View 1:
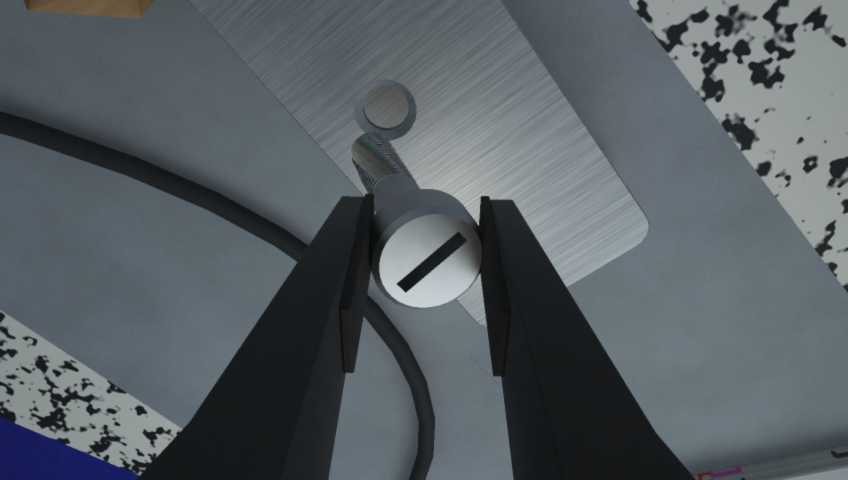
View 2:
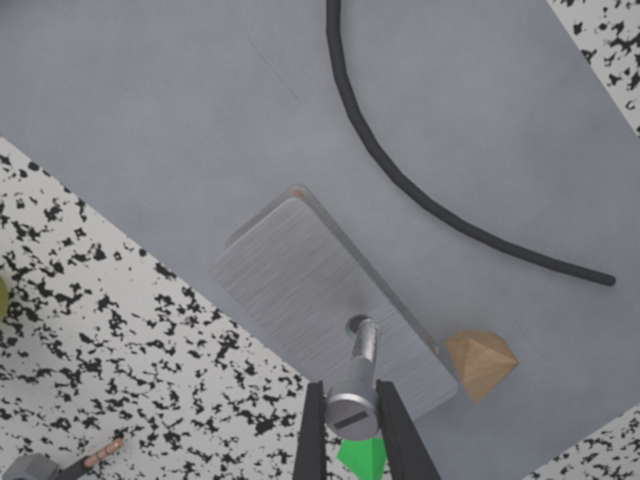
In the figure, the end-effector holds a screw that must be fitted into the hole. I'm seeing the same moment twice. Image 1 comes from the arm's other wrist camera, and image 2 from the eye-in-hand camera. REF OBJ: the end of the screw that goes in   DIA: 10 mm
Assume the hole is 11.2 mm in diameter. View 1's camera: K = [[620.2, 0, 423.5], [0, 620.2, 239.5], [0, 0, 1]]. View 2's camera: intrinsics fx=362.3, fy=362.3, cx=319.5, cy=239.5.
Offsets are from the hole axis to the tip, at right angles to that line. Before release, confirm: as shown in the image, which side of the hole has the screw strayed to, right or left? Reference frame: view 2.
Right
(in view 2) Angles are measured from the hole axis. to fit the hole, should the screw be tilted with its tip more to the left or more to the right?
left
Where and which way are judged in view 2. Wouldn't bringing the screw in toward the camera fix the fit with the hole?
No
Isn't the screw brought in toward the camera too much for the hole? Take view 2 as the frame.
Yes
